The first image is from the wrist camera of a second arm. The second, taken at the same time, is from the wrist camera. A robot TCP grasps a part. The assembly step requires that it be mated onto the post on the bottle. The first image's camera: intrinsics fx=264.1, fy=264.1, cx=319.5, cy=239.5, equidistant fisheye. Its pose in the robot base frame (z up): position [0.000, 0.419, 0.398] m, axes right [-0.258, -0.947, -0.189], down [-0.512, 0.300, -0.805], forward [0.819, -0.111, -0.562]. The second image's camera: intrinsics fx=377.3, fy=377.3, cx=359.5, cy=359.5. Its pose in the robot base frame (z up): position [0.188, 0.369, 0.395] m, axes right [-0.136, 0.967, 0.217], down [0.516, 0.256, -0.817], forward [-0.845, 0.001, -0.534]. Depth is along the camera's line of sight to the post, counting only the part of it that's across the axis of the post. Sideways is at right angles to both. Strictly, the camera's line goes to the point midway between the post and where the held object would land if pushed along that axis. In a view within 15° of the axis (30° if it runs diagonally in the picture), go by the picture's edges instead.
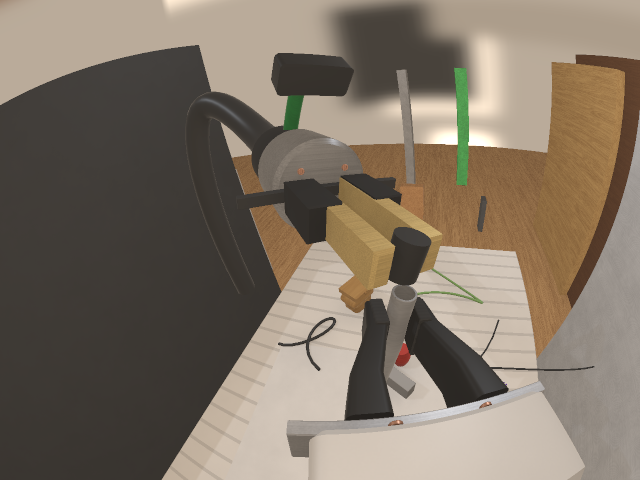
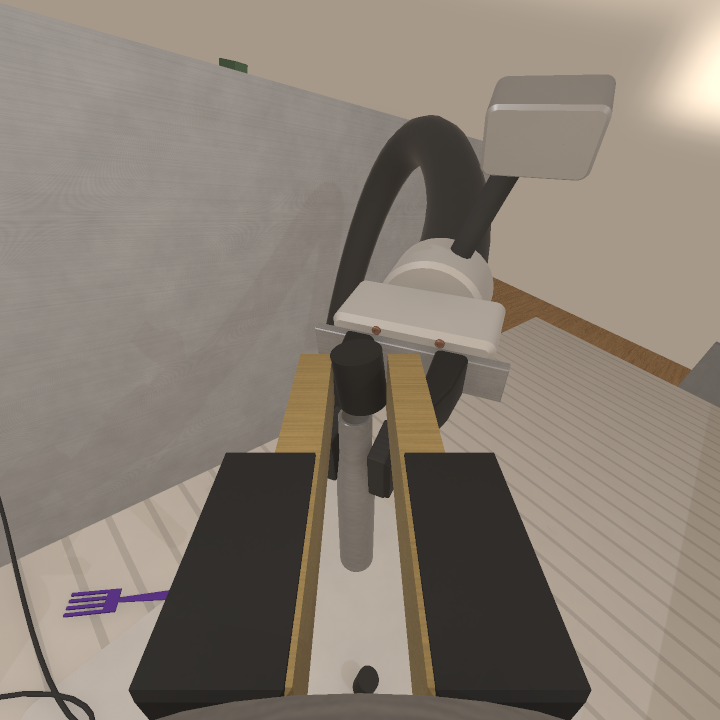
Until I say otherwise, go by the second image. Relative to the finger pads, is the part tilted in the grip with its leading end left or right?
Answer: Right
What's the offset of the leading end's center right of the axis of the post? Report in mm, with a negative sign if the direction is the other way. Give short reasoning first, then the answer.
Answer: Leading end at (363, 400), post at (355, 414)
Gap along the axis ≈ 9.8 mm
Pushed straight on, it lands at (363, 421)
Its miss has a component of 8.3 px right
Scale that way ≈ 2.64 px/mm
Offset = 8.3 / 2.64 = 3.1 mm
Final answer: +3.1
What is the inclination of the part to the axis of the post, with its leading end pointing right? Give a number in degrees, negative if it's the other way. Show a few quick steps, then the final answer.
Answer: Leading end at (363, 400)
20 mm back along its center line: (356, 353)
If it were straight, that would be at (364, 352)
The difference has a component of 7.9 px left
At about 3.0 px/mm, that's 7.9 / 3.0 = 2.6 mm
Its tail end leans asin(2.6 / 20) = 7° that way, so its leading end points right
Final answer: +7
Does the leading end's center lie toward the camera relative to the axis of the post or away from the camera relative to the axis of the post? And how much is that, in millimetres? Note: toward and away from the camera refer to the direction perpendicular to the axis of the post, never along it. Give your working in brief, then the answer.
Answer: The second image: leading end at (363, 400), post at (355, 414)
The first image: leading end at (399, 274), post at (404, 292)
Let g be the gap along the axis, d the offset away from the second image's camera, and s the offset to the right in the second image
s ≈ 3.1 mm
In the second image it looks 5.0 mm out along the axis: 0.77 g + 0.64 d - 0.01 s = 5.0
In the first image it looks 7.6 mm out along the axis: 0.76 g - 0.43 d - 0.48 s = 7.6
Solving: g = 9.8 mm, d = -3.9 mm
Final answer: 3.9 mm toward
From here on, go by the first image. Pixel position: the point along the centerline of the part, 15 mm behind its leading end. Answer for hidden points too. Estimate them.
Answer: (409, 247)
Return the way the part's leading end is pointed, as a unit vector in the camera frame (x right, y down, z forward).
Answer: [-0.14, 0.87, 0.48]
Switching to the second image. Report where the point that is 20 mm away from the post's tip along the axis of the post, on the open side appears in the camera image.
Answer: (355, 371)
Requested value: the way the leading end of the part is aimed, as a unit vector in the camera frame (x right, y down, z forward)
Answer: [0.13, 0.85, 0.52]
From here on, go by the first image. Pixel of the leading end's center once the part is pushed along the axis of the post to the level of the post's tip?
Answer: (395, 289)
